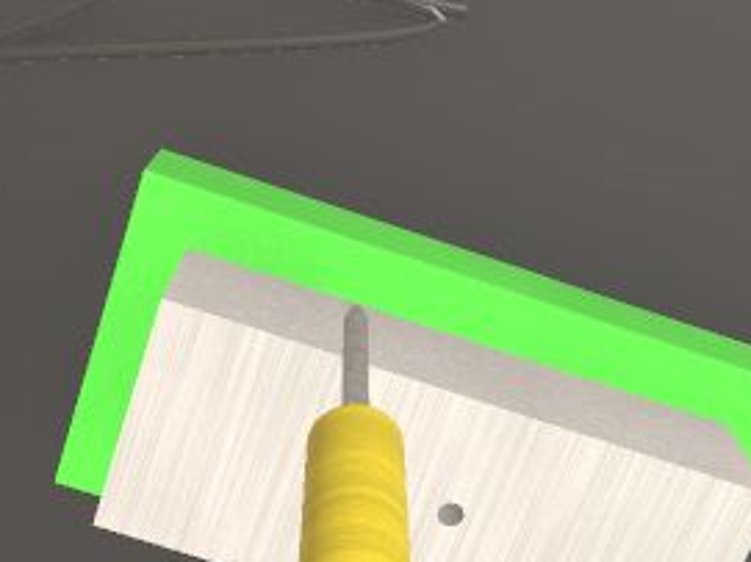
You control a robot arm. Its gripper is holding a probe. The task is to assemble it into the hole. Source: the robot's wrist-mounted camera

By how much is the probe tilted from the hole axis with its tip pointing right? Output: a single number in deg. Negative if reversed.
1
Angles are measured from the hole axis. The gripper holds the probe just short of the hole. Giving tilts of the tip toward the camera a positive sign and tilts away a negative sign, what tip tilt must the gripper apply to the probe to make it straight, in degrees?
-8°
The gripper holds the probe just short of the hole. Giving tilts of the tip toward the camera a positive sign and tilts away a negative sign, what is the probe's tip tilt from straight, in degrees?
+8°
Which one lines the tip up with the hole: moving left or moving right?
right
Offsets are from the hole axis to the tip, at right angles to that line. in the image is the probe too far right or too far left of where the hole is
too far left
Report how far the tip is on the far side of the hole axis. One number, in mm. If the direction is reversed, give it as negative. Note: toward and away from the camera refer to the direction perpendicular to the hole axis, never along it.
-33
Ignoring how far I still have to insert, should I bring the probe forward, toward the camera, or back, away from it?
I should bring it back.
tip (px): [355, 304]
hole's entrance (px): [450, 514]
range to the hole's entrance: 17.3 cm
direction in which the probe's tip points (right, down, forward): [0.03, -0.47, 0.88]
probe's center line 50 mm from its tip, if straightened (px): [354, 472]
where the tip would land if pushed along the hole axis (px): [356, 298]
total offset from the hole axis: 34 mm
